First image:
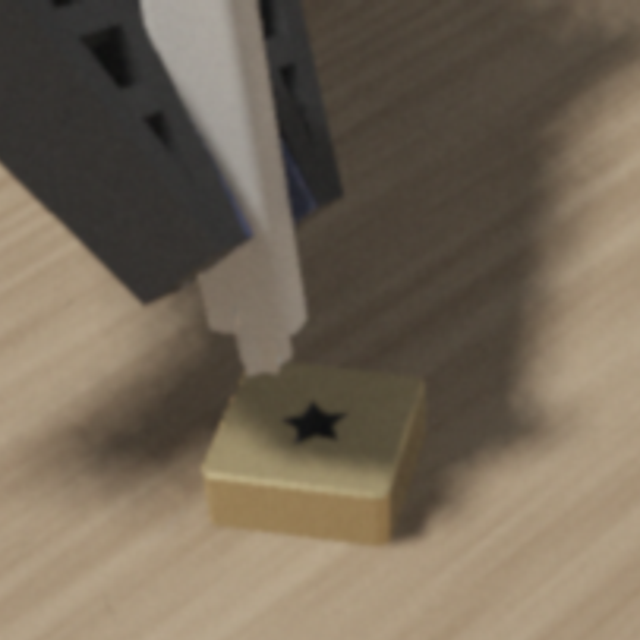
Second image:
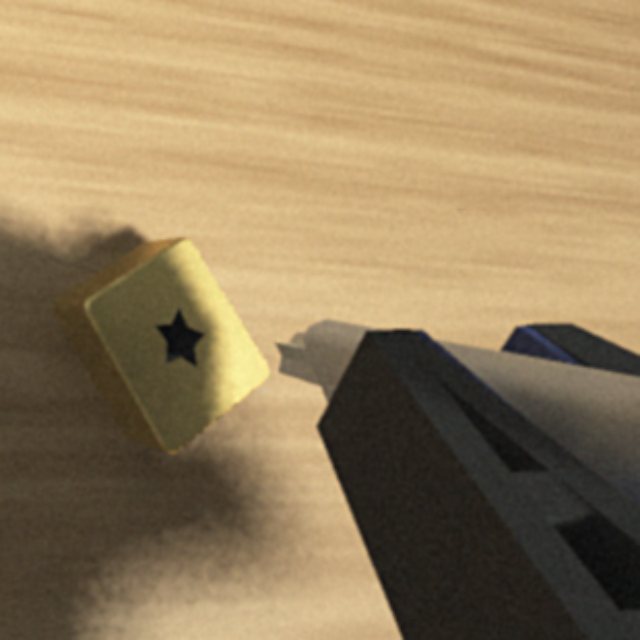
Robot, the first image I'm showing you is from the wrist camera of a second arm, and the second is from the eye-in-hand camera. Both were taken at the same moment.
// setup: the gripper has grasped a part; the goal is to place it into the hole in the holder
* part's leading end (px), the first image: (265, 363)
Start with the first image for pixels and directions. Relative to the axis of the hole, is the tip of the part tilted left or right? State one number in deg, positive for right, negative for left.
4
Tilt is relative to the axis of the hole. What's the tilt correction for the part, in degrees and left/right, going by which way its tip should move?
4° left
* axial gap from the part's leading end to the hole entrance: 10.8 mm
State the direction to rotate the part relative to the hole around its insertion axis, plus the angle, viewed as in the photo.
counterclockwise, 8°
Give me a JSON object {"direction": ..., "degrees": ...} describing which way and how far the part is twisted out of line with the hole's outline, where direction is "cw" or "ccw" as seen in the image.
{"direction": "cw", "degrees": 8}
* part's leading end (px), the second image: (292, 356)
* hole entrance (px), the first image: (314, 423)
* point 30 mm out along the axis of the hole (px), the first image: (293, 181)
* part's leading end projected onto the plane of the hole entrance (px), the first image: (274, 444)
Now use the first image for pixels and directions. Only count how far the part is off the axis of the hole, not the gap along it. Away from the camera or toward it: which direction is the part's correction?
Away from the camera.
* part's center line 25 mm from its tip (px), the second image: (598, 439)
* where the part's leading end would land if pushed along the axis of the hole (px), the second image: (216, 348)
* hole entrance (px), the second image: (180, 339)
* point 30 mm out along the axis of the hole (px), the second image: (450, 363)
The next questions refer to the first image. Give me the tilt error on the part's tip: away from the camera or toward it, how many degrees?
Toward the camera, 8°
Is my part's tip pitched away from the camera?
No.
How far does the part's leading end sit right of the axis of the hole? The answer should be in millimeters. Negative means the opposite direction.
-4.6
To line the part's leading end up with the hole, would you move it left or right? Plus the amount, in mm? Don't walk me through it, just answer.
right, 4.6 mm
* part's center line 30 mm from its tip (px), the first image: (213, 81)
